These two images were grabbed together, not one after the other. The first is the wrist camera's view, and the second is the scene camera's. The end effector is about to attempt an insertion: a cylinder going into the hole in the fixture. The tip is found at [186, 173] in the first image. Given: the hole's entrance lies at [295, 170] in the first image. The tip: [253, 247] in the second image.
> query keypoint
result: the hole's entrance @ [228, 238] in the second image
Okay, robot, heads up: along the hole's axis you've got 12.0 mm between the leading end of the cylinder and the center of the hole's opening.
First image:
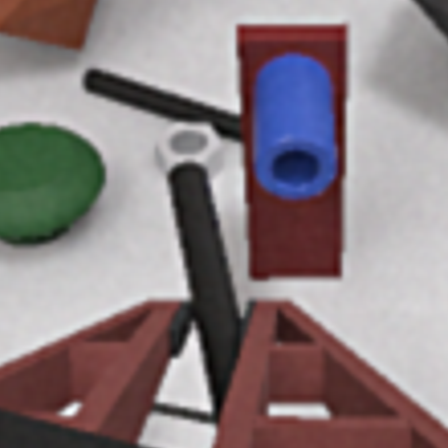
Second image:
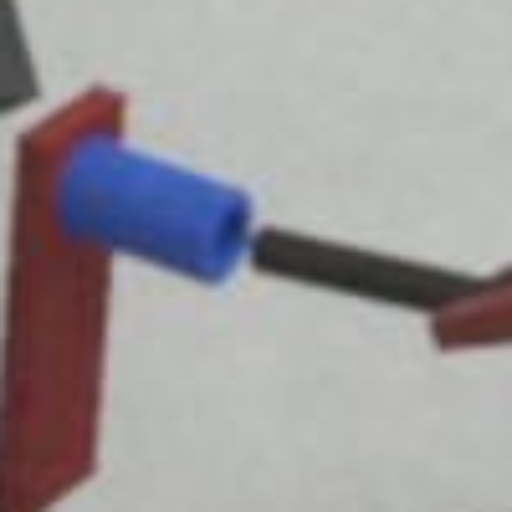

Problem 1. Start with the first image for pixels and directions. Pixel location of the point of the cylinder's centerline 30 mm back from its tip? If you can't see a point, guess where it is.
[218, 322]

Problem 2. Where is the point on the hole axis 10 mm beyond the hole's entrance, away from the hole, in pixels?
[297, 213]

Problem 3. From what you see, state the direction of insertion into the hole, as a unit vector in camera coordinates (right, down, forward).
[-0.04, -0.74, 0.67]

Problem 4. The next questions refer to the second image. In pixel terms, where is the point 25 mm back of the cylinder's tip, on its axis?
[453, 295]

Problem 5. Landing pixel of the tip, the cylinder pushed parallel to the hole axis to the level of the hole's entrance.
[167, 215]

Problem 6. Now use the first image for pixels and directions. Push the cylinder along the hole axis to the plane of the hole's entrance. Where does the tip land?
[190, 120]

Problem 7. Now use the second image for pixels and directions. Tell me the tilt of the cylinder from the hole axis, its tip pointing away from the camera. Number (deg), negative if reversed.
-8

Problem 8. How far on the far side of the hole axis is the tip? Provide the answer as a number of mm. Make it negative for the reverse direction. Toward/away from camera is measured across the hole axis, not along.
-18.7

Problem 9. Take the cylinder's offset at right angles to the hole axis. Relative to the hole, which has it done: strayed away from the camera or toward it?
toward

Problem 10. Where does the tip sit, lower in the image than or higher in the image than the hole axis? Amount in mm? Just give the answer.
higher, 0.1 mm
